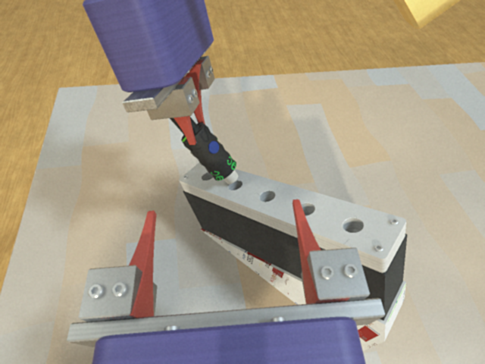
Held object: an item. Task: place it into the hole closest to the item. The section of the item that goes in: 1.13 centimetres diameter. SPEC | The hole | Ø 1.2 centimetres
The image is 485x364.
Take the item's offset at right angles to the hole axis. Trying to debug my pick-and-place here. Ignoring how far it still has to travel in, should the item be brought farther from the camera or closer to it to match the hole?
Closer

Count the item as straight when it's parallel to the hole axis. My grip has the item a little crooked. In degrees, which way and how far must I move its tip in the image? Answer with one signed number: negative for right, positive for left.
17°

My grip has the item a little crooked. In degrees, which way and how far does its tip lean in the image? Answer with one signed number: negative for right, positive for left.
-17°

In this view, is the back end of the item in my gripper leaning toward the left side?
Yes
